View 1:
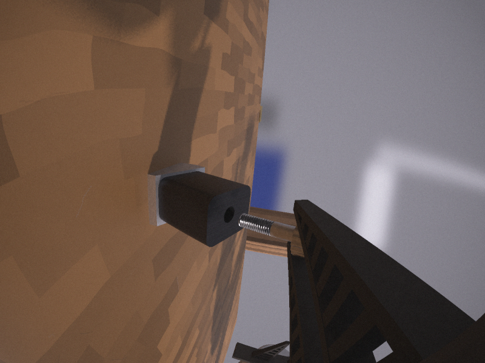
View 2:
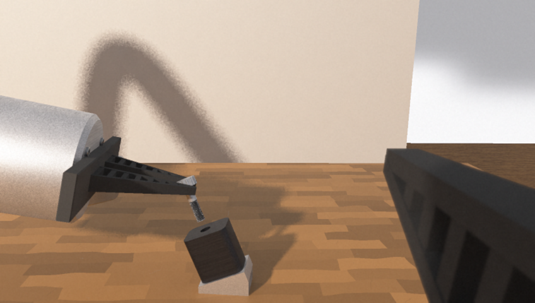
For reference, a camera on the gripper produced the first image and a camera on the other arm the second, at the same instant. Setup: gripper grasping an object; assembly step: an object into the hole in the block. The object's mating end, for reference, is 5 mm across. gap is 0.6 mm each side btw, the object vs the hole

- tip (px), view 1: [242, 219]
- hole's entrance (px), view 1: [229, 214]
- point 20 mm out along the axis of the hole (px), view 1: [280, 233]
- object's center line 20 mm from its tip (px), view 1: [296, 235]
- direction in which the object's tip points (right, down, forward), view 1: [-0.82, -0.15, 0.56]
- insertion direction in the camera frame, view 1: [-0.83, -0.23, 0.51]
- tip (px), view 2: [201, 220]
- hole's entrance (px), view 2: [205, 229]
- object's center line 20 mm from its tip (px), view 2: [187, 187]
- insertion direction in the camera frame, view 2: [0.36, 0.92, 0.18]
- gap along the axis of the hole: 6 mm
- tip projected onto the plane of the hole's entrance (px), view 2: [205, 229]
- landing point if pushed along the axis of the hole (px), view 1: [229, 214]
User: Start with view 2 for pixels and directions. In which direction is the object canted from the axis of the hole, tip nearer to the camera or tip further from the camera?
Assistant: nearer
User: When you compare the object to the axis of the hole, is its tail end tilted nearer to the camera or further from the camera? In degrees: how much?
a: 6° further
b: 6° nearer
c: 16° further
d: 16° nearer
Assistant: a
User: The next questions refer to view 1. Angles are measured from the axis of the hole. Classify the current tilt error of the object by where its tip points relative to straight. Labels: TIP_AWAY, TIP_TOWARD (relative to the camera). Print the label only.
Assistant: TIP_AWAY
